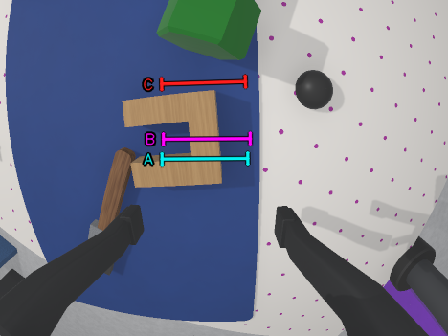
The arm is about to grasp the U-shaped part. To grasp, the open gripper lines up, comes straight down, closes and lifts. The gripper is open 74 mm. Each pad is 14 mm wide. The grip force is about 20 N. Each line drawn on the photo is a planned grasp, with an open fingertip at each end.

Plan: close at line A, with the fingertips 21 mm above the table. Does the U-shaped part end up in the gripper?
No.
